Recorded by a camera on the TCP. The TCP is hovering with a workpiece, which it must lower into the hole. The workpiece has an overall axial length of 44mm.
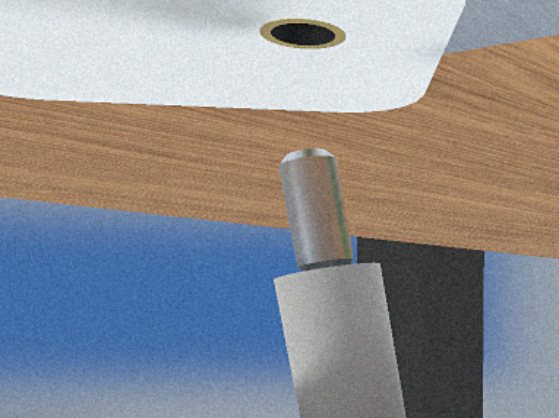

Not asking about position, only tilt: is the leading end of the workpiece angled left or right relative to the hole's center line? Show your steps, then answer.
Leading end at (306,153)
20 mm back along its center line: (343,364)
If it were straight, that would be at (311,367)
The difference has a component of 32.2 px right
At about 10.27 px/mm, that's 32.2 / 10.27 = 3.1 mm
Its tail end leans asin(3.1 / 20) = 9° that way, so its leading end points left
Final answer: left

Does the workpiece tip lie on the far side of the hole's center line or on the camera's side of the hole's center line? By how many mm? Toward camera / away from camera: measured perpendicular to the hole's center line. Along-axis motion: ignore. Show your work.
Leading end at (306,153), hole at (303,34)
Gap along the axis ≈ 10.6 mm
Pushed straight in, it lands at (302,33)
Its miss has a component of 0.3 px towards the camera
Scale that way ≈ 3.79 px/mm
Offset = 0.3 / 3.79 = 0.1 mm
Final answer: camera's side, 0.1 mm

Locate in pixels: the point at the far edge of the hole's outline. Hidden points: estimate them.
(303,44)

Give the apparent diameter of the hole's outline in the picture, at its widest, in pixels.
65 px

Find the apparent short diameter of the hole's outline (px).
22 px

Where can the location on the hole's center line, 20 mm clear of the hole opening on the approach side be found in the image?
(309,256)

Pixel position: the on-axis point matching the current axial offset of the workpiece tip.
(306,154)
